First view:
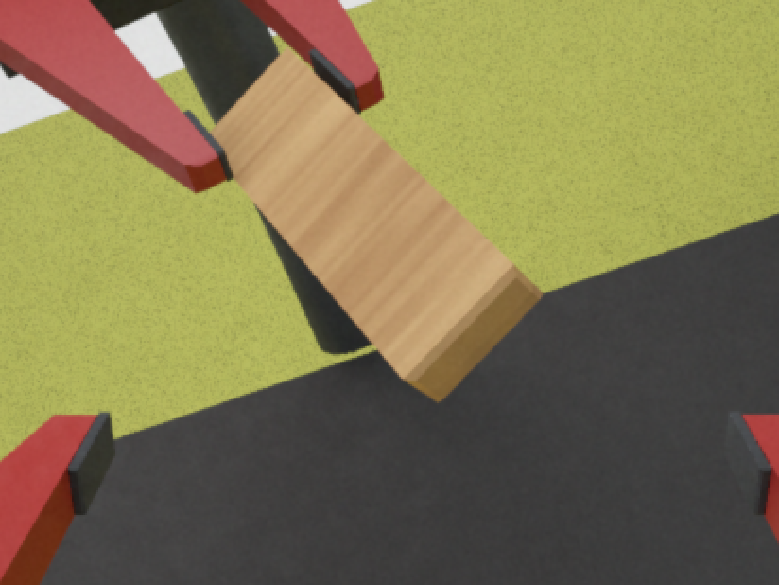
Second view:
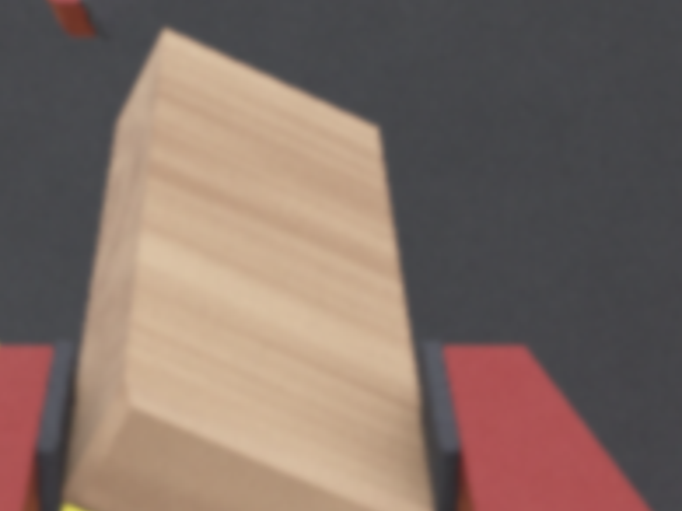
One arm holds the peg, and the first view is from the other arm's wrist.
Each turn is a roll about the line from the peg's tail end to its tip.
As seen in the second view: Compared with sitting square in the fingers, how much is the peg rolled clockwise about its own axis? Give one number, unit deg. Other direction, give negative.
26

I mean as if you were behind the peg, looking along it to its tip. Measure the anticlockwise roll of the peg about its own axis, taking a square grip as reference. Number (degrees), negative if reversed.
-26
